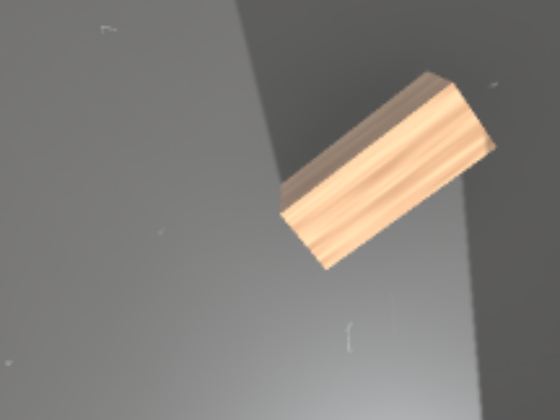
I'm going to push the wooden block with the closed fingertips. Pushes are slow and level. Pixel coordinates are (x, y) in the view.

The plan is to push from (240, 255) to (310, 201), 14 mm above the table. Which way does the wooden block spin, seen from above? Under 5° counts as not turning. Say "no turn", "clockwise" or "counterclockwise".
no turn
